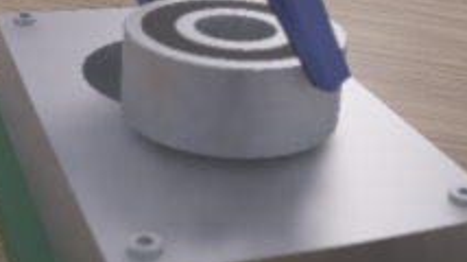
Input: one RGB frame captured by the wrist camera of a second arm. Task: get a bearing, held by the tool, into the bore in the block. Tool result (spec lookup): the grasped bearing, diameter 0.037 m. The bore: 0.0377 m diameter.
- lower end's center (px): (229, 109)
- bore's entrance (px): (183, 71)
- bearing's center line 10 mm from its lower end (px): (233, 54)
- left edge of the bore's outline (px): (82, 63)
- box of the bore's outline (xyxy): [82, 35, 285, 115]
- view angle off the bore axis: 67 degrees
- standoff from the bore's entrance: 1 mm
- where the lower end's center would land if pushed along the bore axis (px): (229, 112)
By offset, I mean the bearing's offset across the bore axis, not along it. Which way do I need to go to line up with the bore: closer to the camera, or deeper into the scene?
Deeper into the scene.
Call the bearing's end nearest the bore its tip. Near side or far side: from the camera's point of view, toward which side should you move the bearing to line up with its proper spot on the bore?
Far side
